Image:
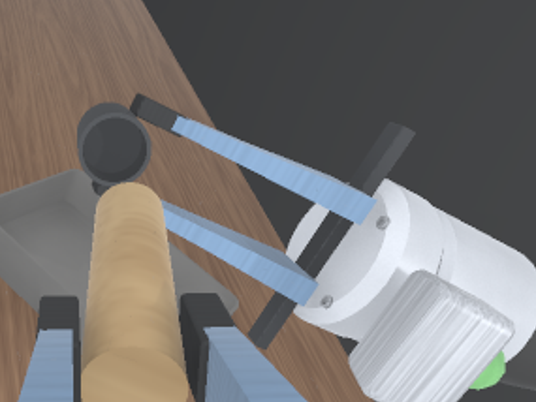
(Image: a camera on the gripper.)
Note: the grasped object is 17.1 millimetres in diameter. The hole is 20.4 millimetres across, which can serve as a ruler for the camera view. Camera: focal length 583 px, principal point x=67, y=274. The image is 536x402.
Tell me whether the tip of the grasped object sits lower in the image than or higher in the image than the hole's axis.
lower
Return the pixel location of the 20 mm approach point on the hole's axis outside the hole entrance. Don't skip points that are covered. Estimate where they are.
x=119, y=162
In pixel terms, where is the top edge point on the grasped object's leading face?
x=130, y=182
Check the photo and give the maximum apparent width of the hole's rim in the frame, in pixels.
65
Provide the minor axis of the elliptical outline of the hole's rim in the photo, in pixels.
63
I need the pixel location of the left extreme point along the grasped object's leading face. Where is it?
x=95, y=212
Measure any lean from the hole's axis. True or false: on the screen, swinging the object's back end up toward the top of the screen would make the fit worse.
False
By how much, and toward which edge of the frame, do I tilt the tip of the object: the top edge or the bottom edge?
9° toward the bottom edge
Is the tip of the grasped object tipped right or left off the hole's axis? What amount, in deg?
5 degrees right
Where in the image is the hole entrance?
x=114, y=150
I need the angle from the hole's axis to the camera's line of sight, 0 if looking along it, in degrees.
11
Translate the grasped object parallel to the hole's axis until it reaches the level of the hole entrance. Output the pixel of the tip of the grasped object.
x=116, y=177
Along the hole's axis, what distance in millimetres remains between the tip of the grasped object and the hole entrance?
Can't tell exactly when looking along the axis: roughly 34 to 54 mm. A side view would settle it.
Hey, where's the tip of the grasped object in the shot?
x=129, y=214
